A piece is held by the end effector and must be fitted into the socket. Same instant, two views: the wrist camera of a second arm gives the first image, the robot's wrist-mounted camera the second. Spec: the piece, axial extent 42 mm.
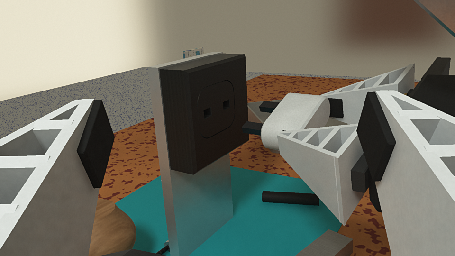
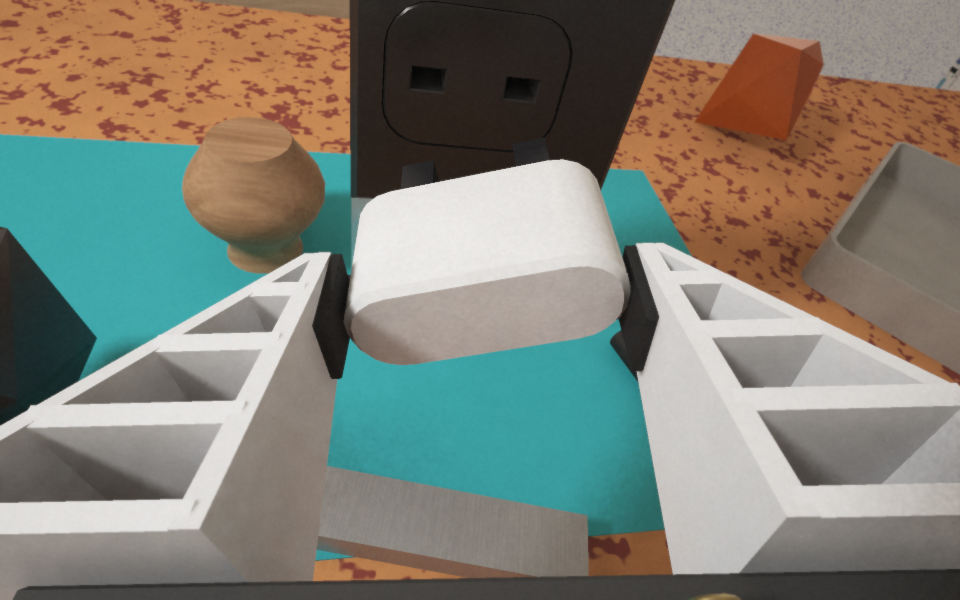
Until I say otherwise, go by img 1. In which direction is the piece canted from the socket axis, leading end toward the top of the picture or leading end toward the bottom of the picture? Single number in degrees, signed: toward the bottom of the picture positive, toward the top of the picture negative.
-1
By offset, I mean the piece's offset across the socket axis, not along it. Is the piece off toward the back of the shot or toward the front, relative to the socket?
Toward the front
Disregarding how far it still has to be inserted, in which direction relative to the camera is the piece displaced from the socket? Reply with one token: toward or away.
toward
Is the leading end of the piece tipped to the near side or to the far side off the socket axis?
Far side
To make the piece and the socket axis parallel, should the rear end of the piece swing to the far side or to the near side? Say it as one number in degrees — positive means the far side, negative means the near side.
+3
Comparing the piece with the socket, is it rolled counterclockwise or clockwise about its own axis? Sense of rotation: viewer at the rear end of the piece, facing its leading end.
Counterclockwise
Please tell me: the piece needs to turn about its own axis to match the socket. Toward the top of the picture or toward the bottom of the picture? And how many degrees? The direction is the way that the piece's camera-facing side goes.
21 degrees up
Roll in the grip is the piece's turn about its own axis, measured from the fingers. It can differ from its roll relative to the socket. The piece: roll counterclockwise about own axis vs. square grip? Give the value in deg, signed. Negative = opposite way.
+10
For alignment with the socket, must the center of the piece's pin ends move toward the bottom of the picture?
No
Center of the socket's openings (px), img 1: (217, 108)
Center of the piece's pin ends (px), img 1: (253, 116)
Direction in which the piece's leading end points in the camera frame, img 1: [-0.81, -0.13, 0.58]
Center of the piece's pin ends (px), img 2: (474, 159)
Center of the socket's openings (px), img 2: (475, 85)
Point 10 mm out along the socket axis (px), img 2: (479, 106)
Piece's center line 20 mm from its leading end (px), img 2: (479, 223)
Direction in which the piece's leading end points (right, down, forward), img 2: [-0.04, -0.73, 0.68]
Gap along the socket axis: 28.6 mm
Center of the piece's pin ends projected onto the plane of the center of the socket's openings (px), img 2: (463, 89)
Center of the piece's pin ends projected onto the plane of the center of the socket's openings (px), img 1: (215, 111)
